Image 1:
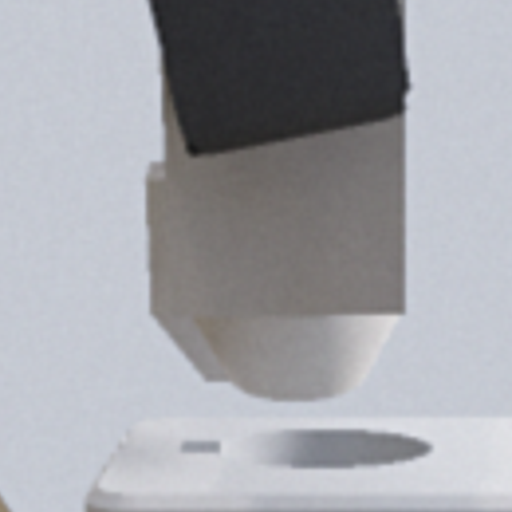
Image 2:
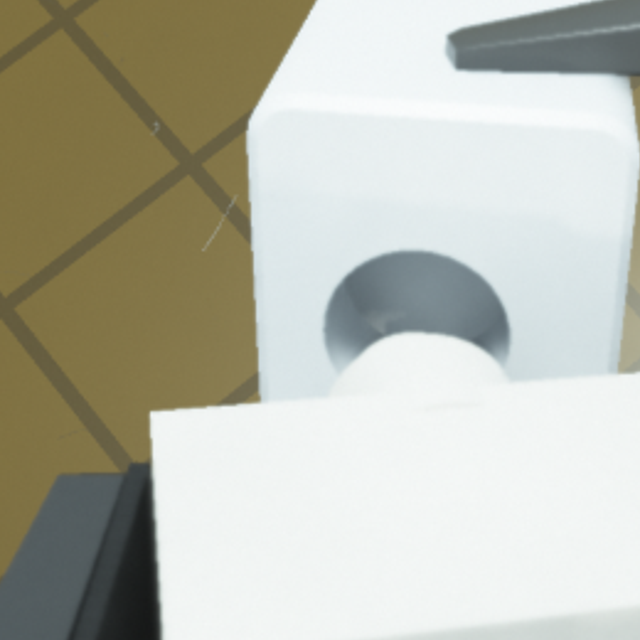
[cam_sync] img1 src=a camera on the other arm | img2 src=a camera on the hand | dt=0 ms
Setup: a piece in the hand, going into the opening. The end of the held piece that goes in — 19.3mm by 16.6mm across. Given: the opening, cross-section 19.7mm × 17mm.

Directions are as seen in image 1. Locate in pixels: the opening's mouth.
[323, 447]
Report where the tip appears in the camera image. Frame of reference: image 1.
[297, 373]
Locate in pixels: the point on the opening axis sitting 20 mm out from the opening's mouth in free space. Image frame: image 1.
[323, 190]
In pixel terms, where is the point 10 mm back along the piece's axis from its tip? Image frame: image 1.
[295, 253]
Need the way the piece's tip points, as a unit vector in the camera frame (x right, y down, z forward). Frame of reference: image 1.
[0.01, 0.94, 0.34]
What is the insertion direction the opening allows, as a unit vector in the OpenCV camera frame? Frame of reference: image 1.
[0.00, 1.00, 0.08]
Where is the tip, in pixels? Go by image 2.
[406, 387]
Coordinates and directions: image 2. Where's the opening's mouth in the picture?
[416, 336]
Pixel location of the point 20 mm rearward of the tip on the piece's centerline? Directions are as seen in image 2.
[453, 517]
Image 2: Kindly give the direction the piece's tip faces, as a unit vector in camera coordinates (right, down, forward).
[-0.26, -0.54, 0.80]
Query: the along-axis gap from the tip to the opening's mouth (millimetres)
5.8
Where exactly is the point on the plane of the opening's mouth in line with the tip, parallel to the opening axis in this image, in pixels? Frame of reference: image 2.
[412, 356]
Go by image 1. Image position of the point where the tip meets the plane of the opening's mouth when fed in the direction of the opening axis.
[297, 446]
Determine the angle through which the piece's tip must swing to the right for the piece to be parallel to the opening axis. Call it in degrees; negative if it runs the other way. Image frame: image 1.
-1
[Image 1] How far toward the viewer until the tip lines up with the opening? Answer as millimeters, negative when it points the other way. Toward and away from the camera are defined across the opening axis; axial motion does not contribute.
0.4
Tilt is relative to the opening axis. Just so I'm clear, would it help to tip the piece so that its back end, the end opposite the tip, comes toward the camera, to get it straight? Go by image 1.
No
